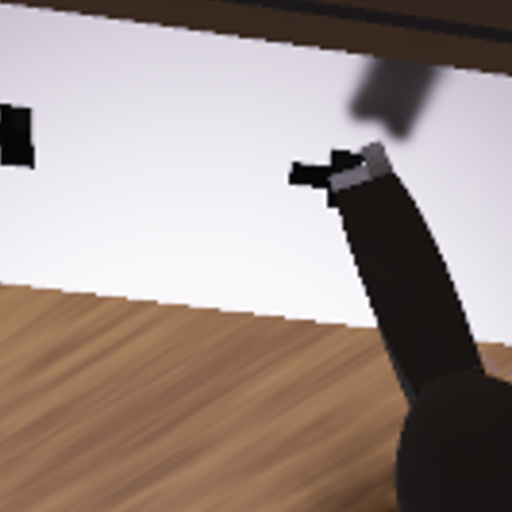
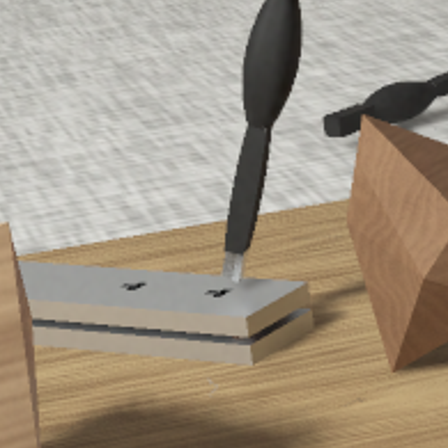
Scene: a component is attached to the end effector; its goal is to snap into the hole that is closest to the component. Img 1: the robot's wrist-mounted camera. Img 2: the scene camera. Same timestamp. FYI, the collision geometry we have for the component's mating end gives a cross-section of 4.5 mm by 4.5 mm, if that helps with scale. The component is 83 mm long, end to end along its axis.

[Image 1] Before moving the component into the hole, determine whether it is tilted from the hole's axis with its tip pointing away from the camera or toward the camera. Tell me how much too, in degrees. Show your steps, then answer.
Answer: Tip at (360, 174)
30 mm back along its center line: (440, 368)
If it were straight, that would be at (317, 435)
The difference has a component of 74.0 px toward the camera
At about 12.07 px/mm, that's 74.0 / 12.07 = 6.1 mm
Its back end leans asin(6.1 / 30) = 12° that way, so its tip points away from the camera
Answer: Away, 12°
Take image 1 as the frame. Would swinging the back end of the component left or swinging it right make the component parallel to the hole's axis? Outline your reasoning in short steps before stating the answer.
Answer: Tip at (360, 174)
30 mm back along its center line: (440, 368)
If it were straight, that would be at (317, 435)
The difference has a component of 108.5 px right
At about 15.99 px/mm, that's 108.5 / 15.99 = 6.8 mm
Its back end leans asin(6.8 / 30) = 13° that way, so its tip points left
Answer: Left
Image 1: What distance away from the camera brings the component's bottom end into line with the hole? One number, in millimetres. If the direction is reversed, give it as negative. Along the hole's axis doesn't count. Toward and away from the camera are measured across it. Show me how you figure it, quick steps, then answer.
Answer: Image 1: tip at (360, 174), hole at (325, 177)
Image 2: tip at (231, 278), hole at (216, 292)
Let g be the gap along the axis, d the offset away from image 1's camera, and s the offset to the right in image 1
s ≈ 2.4 mm
In image 1 it looks -0.8 mm out along the axis: 0.56 g + 0.83 d - 0.01 s = -0.8
In image 2 it looks 2.7 mm out along the axis: 0.96 g - 0.21 d - 0.2 s = 2.7
Solving: g = 2.7 mm, d = -2.8 mm
Answer: +2.8
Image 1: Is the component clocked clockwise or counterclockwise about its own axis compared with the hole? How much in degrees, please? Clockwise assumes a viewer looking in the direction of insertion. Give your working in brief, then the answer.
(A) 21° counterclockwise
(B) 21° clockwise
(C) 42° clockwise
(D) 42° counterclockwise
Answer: Across its tip, its midline runs from (331, 184) to (389, 164)
Matched to the hole, that would run from (329, 174) to (390, 175)
So it's rolled about 21° counterclockwise
Answer: A
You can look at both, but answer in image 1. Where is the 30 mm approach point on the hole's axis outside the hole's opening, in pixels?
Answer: (278, 433)
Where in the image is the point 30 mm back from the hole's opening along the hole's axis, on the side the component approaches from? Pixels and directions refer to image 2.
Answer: (197, 164)
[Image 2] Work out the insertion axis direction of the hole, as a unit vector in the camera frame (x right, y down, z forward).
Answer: [0.09, 0.95, 0.30]
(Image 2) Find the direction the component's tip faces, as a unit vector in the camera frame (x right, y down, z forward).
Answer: [-0.22, 0.95, 0.24]
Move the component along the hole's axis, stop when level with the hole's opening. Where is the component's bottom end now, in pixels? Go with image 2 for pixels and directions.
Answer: (233, 289)
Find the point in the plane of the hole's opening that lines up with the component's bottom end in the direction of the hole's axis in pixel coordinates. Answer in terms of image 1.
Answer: (363, 154)
